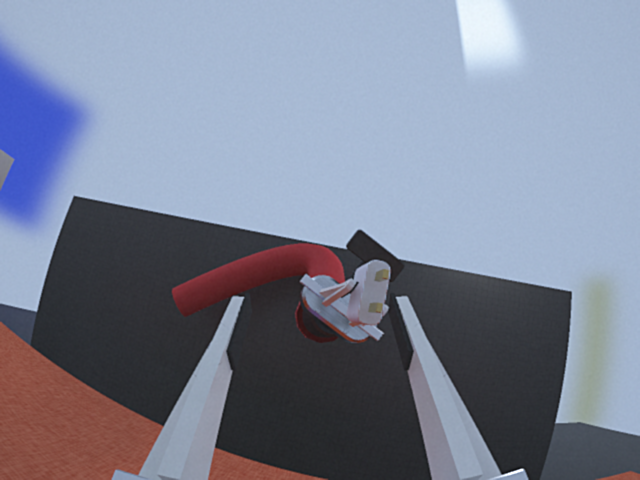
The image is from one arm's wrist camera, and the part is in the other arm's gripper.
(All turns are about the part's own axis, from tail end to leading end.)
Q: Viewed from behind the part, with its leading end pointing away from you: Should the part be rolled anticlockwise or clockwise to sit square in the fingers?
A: anticlockwise

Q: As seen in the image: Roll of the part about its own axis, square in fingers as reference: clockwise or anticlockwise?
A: anticlockwise

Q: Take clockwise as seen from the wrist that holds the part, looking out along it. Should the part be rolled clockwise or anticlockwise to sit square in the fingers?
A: anticlockwise

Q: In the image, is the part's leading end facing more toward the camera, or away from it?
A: toward

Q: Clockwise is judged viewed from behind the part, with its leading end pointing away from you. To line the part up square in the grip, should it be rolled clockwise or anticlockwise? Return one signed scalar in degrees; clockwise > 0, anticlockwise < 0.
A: -25
